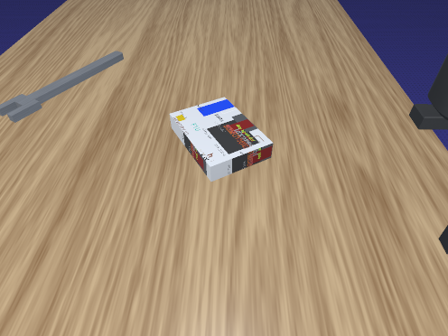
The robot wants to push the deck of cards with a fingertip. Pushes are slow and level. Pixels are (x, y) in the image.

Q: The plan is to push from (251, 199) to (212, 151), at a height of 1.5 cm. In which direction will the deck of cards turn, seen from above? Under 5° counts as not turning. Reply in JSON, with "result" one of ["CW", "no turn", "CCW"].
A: {"result": "CW"}
